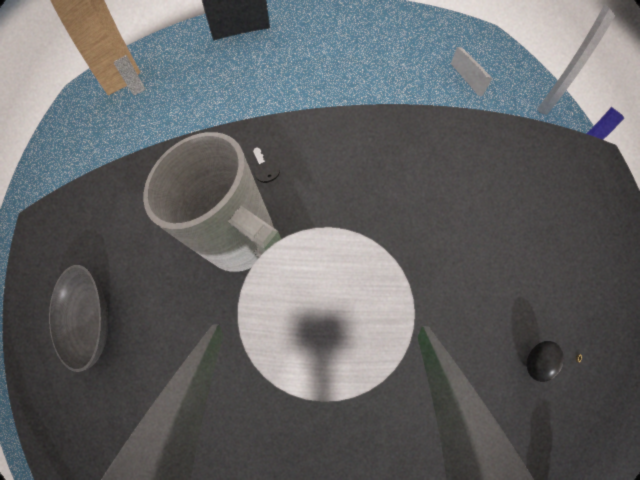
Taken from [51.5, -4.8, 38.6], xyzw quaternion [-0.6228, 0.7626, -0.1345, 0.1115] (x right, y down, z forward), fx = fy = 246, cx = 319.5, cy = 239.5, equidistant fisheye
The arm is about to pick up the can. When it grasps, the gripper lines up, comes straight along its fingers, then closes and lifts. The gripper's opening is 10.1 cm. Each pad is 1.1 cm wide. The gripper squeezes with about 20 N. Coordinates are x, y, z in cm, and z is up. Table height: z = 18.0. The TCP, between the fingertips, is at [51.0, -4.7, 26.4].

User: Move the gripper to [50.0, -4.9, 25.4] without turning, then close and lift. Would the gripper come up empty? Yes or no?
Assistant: Yes

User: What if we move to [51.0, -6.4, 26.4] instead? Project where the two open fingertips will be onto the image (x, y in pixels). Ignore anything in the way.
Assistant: [251, 325] and [446, 322]

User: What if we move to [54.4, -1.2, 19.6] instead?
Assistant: [209, 294] and [332, 300]

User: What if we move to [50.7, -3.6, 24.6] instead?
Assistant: [216, 337] and [391, 341]

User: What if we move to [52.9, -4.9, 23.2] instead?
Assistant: [239, 300] and [396, 302]

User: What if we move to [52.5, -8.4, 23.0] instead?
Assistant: [292, 298] and [442, 295]

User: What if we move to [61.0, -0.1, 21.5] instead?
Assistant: [185, 215] and [300, 214]

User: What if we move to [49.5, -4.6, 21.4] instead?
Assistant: [250, 350] and [395, 351]

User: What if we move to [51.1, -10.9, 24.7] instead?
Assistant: [338, 310] and [488, 301]
